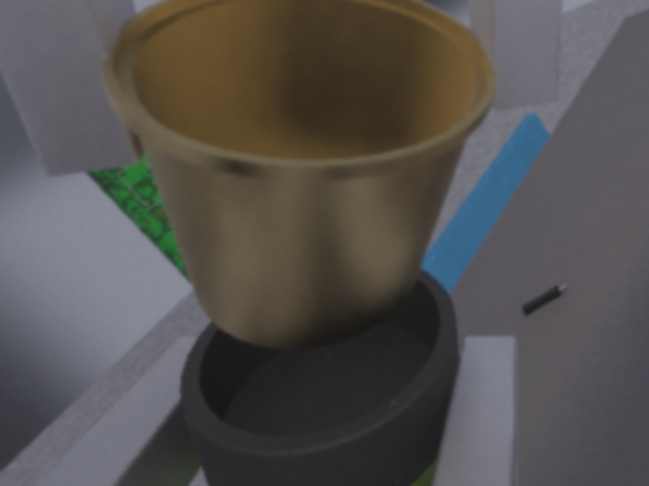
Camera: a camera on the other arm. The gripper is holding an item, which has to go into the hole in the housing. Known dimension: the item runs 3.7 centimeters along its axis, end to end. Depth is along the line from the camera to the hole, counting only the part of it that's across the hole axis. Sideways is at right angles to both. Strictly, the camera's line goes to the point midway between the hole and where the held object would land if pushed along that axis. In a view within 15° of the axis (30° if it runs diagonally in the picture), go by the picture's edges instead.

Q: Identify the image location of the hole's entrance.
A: (326, 335)

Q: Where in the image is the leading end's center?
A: (313, 256)

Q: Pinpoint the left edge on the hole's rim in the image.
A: (199, 374)

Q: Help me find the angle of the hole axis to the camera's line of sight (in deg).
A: 49 deg

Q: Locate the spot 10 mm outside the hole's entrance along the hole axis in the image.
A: (316, 286)

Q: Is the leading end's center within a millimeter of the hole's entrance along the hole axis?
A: no

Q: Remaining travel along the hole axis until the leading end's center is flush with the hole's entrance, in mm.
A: 14 mm

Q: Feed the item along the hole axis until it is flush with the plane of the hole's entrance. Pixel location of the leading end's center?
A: (325, 325)

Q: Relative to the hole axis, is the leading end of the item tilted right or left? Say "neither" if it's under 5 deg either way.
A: left

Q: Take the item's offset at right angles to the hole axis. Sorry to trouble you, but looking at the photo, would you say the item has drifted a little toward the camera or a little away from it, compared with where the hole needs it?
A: away

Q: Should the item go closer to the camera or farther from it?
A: Closer

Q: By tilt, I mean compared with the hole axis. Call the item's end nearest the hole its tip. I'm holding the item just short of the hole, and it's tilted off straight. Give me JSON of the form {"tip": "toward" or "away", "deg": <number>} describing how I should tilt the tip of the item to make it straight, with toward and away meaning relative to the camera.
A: {"tip": "toward", "deg": 13}

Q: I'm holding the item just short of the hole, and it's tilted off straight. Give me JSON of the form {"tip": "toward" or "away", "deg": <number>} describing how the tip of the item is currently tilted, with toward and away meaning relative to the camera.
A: {"tip": "away", "deg": 13}
